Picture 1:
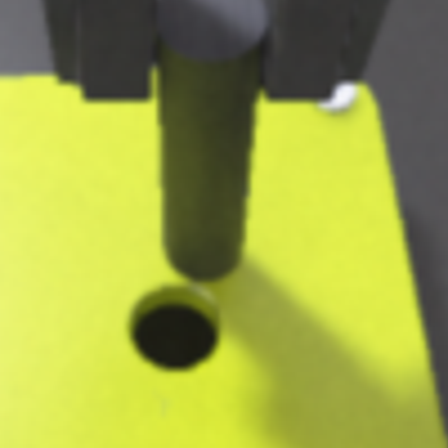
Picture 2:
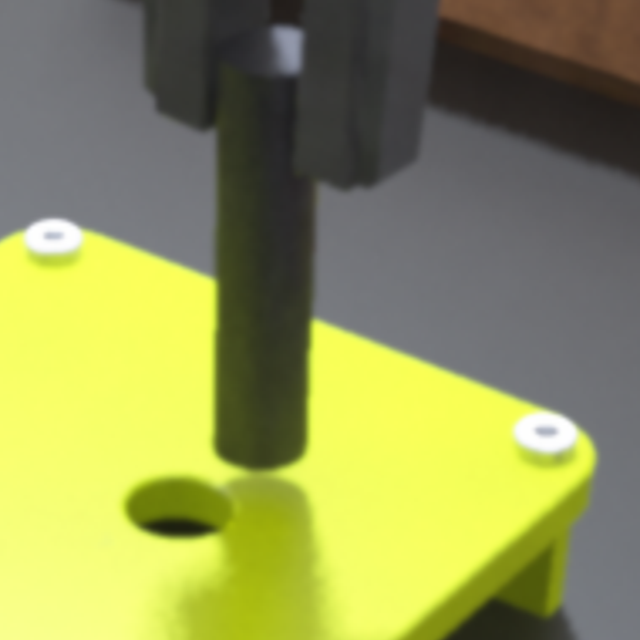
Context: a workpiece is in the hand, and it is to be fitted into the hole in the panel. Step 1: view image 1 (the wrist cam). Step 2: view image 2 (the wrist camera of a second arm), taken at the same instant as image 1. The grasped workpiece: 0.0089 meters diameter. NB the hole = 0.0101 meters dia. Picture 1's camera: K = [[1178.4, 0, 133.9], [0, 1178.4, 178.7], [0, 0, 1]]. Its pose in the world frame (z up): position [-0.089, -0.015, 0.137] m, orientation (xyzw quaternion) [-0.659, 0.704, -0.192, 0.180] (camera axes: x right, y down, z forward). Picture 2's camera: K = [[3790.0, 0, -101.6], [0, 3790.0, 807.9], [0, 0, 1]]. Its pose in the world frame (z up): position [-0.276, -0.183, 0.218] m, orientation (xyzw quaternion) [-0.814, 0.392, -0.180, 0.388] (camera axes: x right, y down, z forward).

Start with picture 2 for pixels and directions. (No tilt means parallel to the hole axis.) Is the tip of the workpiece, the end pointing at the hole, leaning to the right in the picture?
Yes
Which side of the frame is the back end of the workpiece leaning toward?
Left
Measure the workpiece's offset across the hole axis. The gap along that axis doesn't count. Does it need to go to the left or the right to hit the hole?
left
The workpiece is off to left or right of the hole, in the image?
Right
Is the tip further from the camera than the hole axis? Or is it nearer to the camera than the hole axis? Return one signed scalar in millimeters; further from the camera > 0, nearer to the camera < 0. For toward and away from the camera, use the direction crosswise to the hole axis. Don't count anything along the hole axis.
4
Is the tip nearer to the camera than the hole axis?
No
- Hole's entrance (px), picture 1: (176, 326)
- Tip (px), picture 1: (203, 245)
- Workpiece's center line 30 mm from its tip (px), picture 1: (208, 85)
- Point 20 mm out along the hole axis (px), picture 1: (182, 241)
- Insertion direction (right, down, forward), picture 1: [0.00, 0.51, 0.86]
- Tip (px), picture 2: (260, 445)
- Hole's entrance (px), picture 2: (179, 506)
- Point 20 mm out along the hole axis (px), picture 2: (187, 319)
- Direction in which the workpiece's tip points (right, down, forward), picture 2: [0.04, 0.79, 0.61]
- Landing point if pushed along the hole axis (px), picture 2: (257, 483)
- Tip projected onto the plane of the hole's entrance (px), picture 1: (201, 262)
